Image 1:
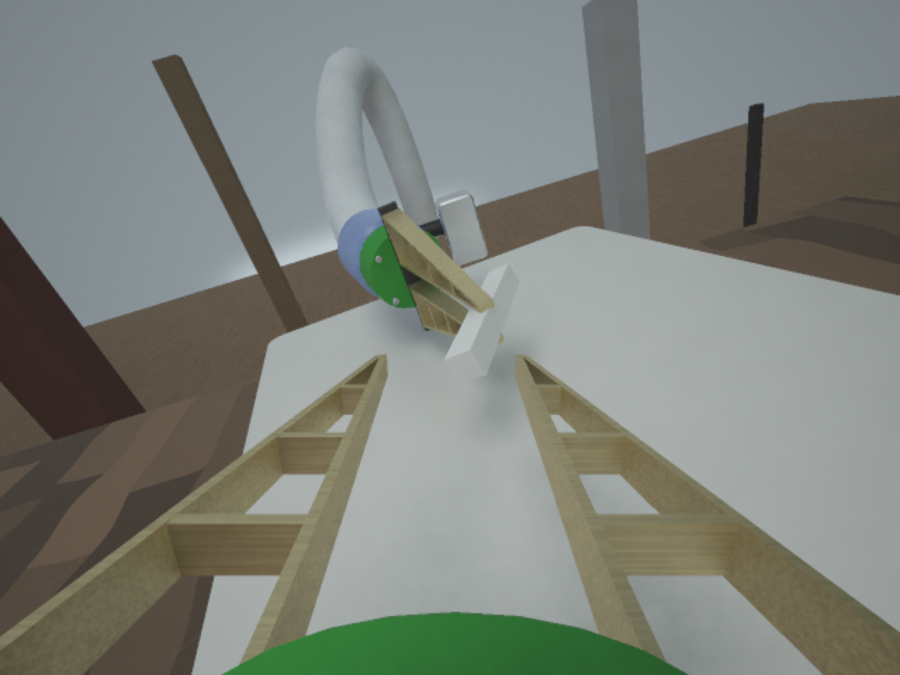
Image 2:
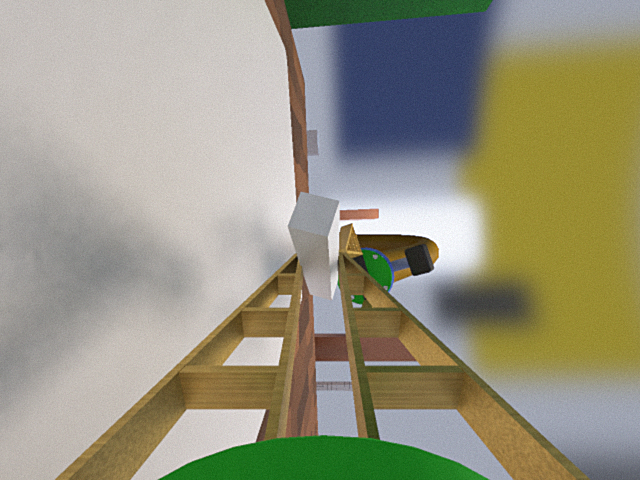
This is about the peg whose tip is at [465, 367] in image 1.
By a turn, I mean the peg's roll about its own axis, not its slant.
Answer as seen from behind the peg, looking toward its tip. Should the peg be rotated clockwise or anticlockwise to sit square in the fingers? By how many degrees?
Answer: 17° anticlockwise
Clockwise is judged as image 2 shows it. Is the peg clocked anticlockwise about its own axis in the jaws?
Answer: no
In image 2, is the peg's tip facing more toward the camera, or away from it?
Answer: away
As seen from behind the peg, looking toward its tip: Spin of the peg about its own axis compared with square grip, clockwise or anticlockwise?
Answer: clockwise
